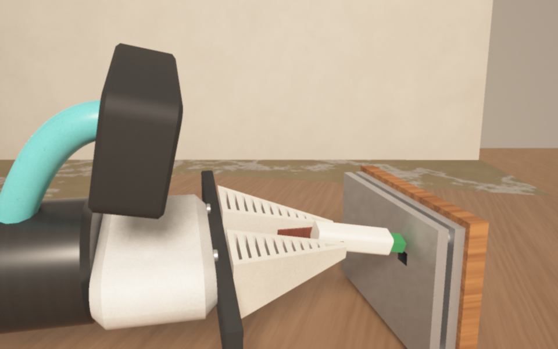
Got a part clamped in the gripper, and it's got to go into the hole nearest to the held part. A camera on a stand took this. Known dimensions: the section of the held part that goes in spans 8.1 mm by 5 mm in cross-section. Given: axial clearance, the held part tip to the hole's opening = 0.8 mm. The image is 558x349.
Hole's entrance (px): (402, 256)
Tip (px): (401, 243)
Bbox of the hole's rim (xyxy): [397, 246, 407, 266]
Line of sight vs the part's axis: 61°
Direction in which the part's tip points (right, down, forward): [0.96, 0.12, 0.23]
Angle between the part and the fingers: 10°
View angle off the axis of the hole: 64°
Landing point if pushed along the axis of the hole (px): (403, 243)
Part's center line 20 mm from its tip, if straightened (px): (361, 246)

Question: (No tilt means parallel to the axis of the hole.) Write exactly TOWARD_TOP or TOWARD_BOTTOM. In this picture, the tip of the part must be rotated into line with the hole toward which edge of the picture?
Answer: TOWARD_TOP

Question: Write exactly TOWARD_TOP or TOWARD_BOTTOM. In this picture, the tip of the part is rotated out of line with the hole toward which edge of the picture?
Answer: TOWARD_BOTTOM

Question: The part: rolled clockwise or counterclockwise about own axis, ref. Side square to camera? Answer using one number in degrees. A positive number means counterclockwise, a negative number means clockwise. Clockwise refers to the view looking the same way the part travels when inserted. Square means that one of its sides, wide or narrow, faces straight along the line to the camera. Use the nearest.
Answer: -33

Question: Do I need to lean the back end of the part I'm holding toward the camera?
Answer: No.

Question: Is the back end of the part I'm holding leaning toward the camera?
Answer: Yes.

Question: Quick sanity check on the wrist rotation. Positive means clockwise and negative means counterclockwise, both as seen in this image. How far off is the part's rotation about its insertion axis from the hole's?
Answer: 16°

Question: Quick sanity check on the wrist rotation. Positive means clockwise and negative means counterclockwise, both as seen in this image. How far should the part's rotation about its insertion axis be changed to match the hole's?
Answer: -16°

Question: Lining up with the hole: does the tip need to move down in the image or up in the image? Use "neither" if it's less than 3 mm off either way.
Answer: Down

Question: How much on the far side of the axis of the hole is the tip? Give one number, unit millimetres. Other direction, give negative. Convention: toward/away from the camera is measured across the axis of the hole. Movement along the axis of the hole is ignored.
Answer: -3

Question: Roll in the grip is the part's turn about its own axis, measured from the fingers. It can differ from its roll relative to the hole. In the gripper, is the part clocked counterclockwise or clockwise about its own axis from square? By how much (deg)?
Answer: 0°
